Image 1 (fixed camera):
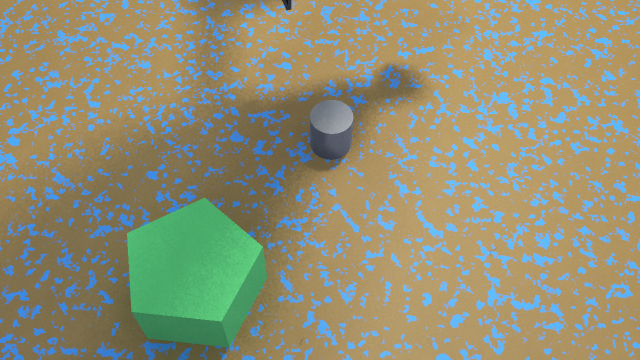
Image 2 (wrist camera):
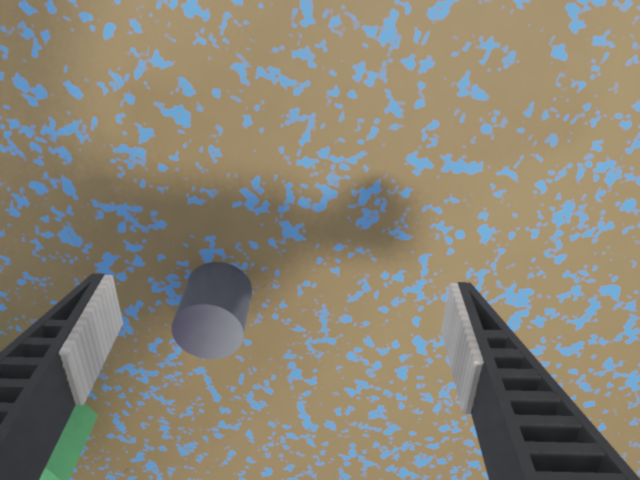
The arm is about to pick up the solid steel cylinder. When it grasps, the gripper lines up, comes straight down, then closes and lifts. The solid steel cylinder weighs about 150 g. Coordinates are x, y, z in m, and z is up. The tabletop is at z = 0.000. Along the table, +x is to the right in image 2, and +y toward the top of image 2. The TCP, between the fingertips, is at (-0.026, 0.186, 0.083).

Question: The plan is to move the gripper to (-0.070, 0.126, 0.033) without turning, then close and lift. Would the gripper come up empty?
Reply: Yes

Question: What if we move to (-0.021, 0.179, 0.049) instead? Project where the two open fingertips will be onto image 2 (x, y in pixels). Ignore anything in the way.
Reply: (170, 250) and (437, 256)

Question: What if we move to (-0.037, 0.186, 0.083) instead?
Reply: (77, 298) and (403, 306)
